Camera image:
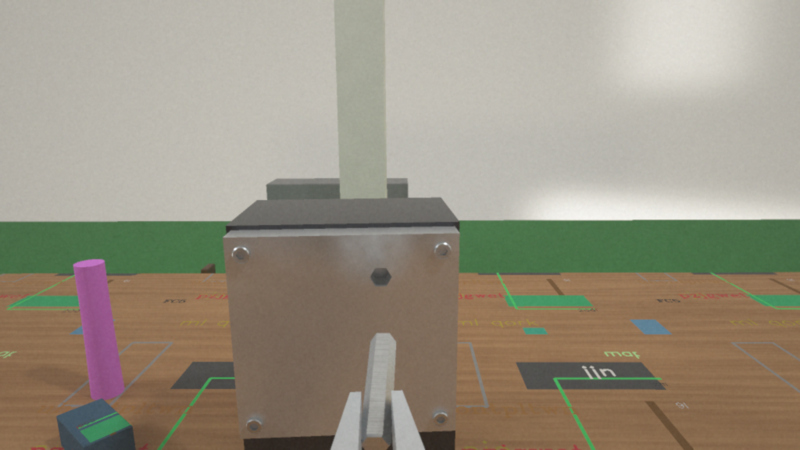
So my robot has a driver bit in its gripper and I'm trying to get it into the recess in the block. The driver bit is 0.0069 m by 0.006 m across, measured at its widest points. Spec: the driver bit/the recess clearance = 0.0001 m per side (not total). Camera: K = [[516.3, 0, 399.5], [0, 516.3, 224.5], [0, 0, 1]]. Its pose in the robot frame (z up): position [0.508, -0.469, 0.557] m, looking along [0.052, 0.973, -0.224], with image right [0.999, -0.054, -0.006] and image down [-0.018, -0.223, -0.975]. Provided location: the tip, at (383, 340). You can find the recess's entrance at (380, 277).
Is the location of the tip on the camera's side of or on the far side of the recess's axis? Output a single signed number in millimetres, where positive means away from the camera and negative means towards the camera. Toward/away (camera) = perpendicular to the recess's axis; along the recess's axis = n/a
7.2

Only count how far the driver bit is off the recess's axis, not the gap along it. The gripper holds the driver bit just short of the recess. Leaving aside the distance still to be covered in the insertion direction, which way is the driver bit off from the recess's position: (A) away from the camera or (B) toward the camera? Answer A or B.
A

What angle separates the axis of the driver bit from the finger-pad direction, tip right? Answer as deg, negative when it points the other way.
5

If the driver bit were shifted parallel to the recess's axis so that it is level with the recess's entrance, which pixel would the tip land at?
(381, 298)

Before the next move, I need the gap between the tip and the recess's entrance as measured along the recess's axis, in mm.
31.7 mm

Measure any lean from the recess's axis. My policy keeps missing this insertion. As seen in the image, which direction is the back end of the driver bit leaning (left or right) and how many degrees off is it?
Left, 5 degrees

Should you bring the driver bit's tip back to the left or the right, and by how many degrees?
The left, 5°

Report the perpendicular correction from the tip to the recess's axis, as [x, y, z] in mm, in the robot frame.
[0.0, 0.0, 7.2]

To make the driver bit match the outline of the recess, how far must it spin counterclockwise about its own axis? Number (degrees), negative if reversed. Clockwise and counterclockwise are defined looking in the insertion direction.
0

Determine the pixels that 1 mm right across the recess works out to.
3.1

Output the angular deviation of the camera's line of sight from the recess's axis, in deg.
19°

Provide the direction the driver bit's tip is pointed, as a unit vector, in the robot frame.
[0.08, 0.96, 0.28]

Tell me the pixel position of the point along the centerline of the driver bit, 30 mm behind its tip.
(375, 434)

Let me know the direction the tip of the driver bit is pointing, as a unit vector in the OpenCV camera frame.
[0.03, -0.49, 0.87]

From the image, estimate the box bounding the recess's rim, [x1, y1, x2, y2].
[370, 267, 391, 286]

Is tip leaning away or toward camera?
toward
